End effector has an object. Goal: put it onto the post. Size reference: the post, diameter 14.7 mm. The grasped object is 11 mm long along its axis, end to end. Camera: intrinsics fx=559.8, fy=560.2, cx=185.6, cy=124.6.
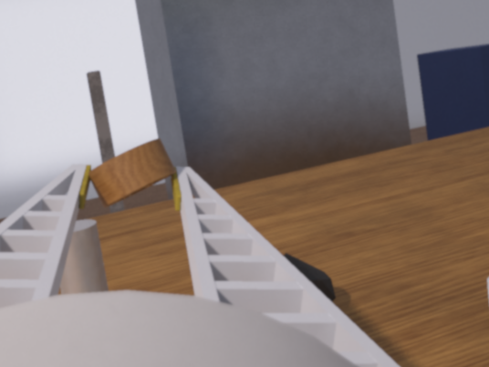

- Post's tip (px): (73, 226)
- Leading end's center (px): (140, 190)
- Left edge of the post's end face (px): (49, 231)
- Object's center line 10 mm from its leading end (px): (126, 160)
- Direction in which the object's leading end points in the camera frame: [0.45, 0.89, -0.09]
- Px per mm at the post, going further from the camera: 0.7
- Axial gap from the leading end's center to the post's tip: 9.3 mm
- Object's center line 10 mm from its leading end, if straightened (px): (135, 158)
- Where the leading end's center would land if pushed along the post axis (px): (145, 219)

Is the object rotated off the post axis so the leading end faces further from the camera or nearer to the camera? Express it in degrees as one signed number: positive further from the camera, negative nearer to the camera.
-13

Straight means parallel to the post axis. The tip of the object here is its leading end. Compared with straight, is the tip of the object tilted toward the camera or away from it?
The tip is tilted 13° toward the camera.

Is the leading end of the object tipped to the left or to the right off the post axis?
Right

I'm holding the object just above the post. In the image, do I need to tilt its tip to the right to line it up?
No

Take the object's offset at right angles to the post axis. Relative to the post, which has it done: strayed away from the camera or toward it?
toward
